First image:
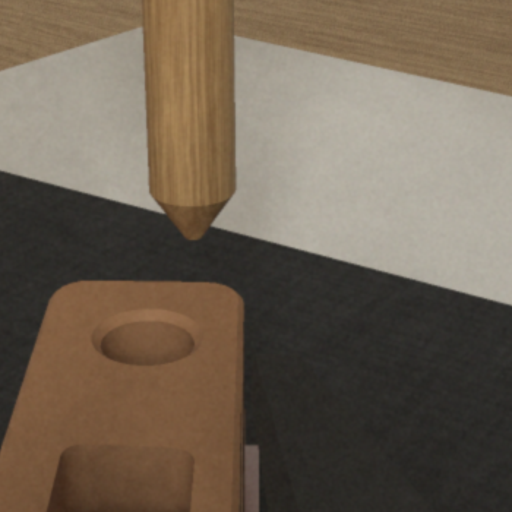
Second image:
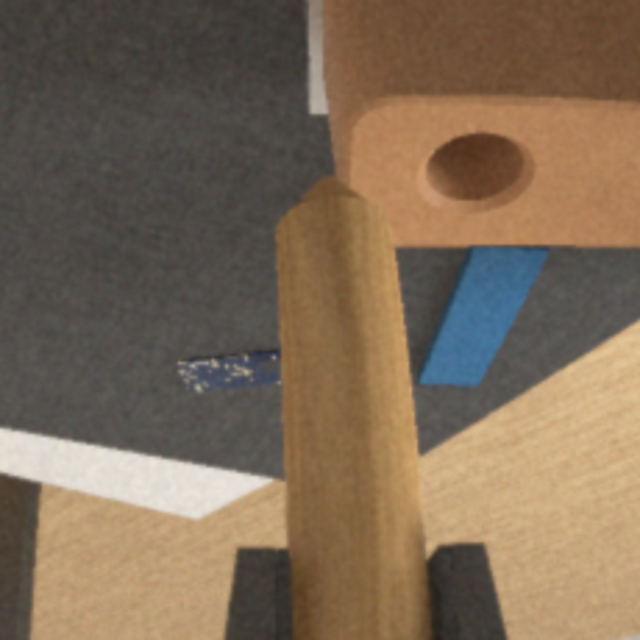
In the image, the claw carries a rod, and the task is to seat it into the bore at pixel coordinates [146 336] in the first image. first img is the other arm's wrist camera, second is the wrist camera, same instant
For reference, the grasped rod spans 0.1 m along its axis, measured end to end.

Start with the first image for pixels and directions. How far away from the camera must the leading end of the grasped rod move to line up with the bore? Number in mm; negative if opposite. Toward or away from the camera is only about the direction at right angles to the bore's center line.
-29.9
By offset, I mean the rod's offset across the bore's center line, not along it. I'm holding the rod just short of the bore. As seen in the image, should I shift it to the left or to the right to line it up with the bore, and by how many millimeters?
To the left, 11.2 mm
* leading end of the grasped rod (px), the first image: [193, 236]
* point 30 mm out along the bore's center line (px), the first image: [141, 210]
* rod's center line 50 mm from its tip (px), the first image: [188, 31]
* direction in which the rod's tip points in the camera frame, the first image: [0.07, 0.93, 0.35]
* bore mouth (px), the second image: [476, 175]
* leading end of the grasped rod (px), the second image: [328, 183]
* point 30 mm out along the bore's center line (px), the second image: [504, 297]
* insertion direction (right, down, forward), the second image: [0.01, -0.92, 0.39]
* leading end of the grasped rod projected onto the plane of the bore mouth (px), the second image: [324, 147]
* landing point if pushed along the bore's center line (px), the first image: [194, 272]
